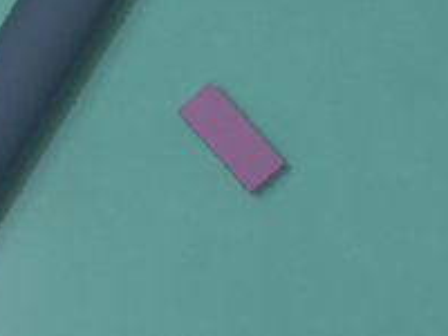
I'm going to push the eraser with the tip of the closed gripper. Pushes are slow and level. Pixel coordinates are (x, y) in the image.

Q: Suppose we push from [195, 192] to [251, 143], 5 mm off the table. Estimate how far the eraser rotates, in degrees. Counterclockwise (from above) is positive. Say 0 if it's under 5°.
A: 42
